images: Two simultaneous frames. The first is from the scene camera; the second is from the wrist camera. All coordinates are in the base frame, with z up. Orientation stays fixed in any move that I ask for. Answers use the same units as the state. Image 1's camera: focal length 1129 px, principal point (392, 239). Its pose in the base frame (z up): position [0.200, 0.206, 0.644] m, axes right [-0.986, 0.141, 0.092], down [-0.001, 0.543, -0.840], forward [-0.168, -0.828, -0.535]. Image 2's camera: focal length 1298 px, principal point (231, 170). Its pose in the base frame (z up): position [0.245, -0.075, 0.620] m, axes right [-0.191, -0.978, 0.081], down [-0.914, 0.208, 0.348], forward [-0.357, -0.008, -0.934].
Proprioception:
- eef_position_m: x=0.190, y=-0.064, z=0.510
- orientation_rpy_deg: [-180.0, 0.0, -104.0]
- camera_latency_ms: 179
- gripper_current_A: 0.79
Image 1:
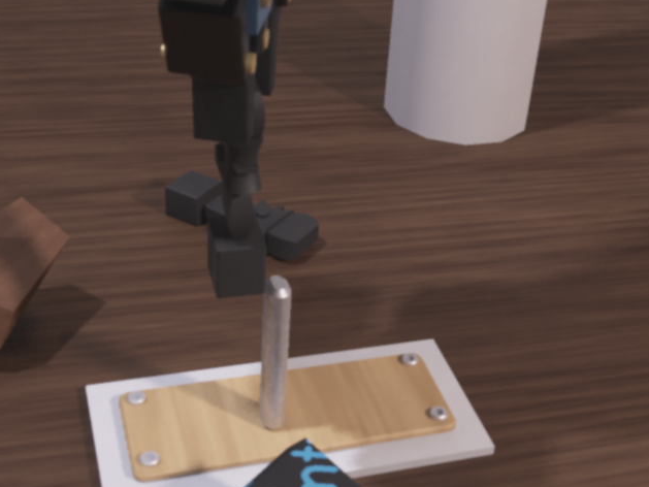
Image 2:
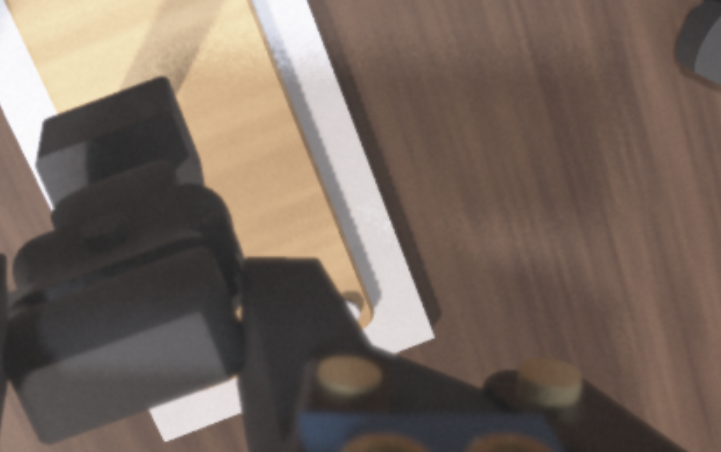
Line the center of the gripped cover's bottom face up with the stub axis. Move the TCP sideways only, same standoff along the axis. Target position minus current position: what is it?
x=-0.012, y=-0.001, z=0.000
